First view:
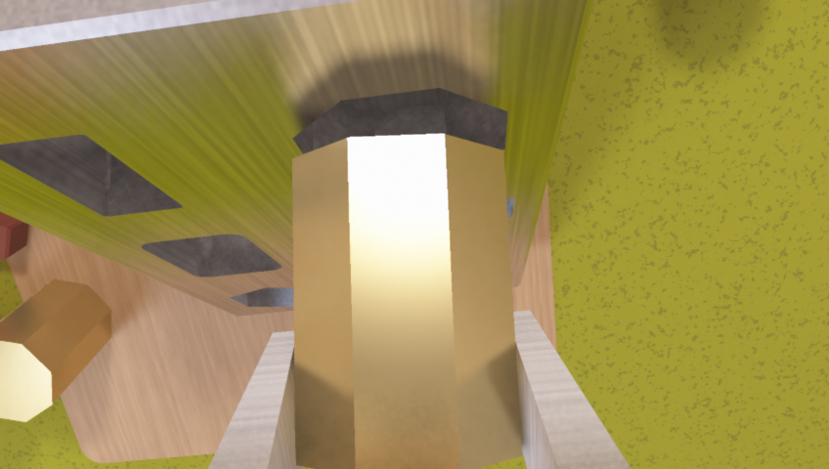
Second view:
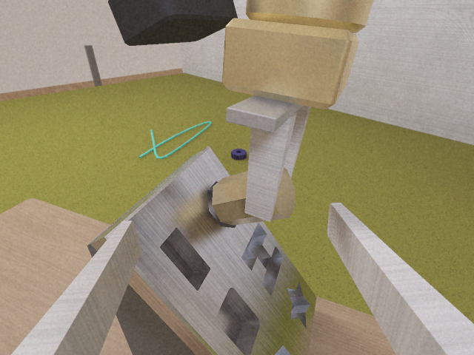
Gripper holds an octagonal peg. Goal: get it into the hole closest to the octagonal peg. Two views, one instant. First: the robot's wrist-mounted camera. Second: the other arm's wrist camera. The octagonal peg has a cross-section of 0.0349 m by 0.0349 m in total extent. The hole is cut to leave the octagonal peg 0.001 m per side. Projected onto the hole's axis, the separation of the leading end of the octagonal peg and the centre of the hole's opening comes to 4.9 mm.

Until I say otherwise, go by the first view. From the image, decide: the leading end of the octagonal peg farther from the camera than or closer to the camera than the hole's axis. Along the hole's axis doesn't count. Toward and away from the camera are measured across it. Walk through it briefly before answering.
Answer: The first view: leading end at (399, 165), hole at (404, 143)
The second view: leading end at (227, 201), hole at (225, 204)
Let g be the gap along the axis, d the offset away from the first view's camera, and s the offset to the right in the first view
s ≈ -1.2 mm
In the first view it looks 3.7 mm out along the axis: 0.91 g + 0.42 d = 3.7
In the second view it looks -1.3 mm across the axis (down is positive): 0.96 d - 0.3 s = -1.3
Solving: g = 4.9 mm, d = -1.7 mm
=> closer
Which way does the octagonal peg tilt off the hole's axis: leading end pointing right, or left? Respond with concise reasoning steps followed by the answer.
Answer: Leading end at (399, 165)
30 mm back along its center line: (405, 338)
If it were straight, that would be at (413, 336)
The difference has a component of 8.8 px left
At about 6.04 px/mm, that's 8.8 / 6.04 = 1.5 mm
Its tail end leans asin(1.5 / 30) = 3° that way, so its leading end points right
=> right
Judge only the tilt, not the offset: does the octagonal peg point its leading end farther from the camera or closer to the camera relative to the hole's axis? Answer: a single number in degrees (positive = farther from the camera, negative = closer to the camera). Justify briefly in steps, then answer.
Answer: If it were straight, the octagonal peg would be seen about 67° from end-on
It's seen about 75° from end-on
Its tail end leans 75 - 67 = 8° farther from the camera, so its leading end points closer to the camera
=> -8
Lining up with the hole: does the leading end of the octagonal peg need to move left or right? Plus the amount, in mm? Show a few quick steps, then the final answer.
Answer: Leading end at (399, 165), hole at (404, 143)
Gap along the axis ≈ 4.9 mm
Pushed straight in, it lands at (396, 140)
Its miss has a component of 6.8 px left
Scale that way ≈ 5.58 px/mm
Offset = 6.8 / 5.58 = 1.2 mm
=> 1.2 mm right
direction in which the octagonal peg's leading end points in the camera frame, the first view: [-0.04, -0.99, 0.15]
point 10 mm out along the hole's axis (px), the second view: (234, 200)
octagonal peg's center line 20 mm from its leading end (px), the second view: (248, 197)
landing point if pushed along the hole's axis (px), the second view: (223, 203)
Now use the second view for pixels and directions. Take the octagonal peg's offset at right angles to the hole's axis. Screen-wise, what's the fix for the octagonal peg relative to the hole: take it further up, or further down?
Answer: Take it further down on the screen.
